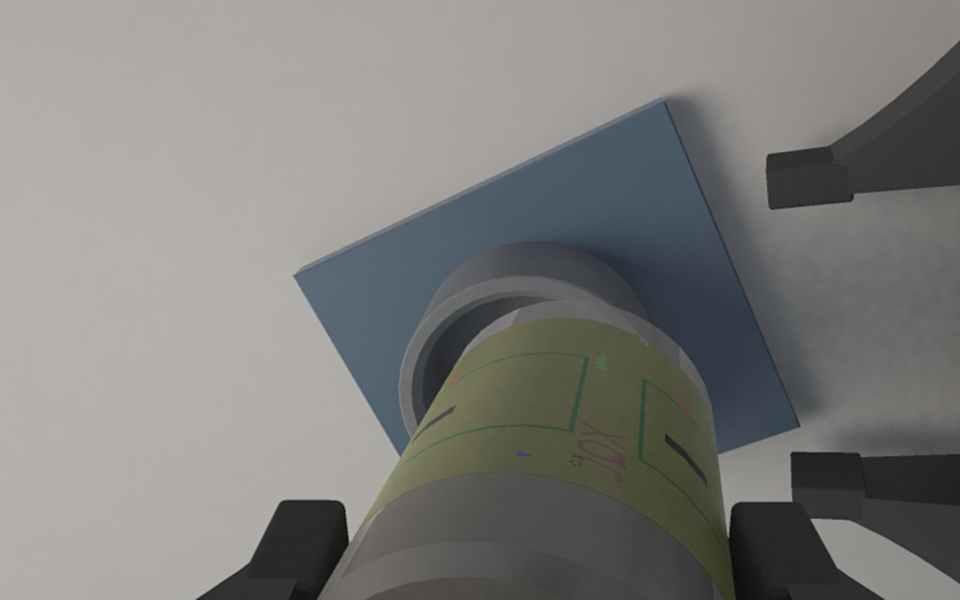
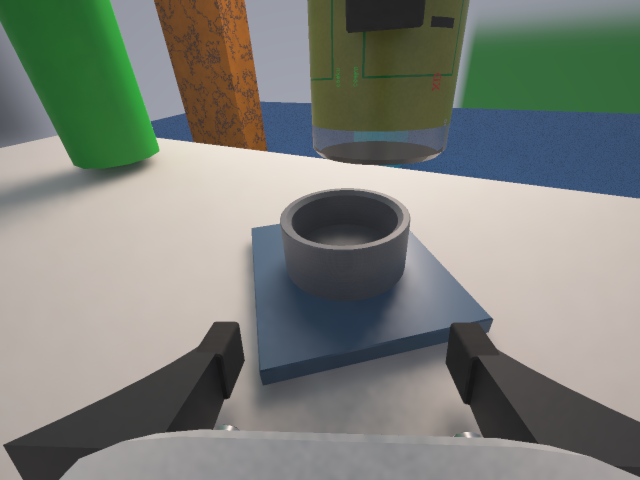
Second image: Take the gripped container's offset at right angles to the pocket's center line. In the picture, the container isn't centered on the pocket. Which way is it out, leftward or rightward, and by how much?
Rightward, 12 mm
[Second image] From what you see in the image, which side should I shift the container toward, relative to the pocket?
The left
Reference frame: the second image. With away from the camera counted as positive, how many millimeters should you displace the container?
11 mm
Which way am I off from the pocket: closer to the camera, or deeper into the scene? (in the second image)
Closer to the camera.
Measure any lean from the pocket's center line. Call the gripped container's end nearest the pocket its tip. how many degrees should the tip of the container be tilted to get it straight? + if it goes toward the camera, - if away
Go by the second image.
-5°
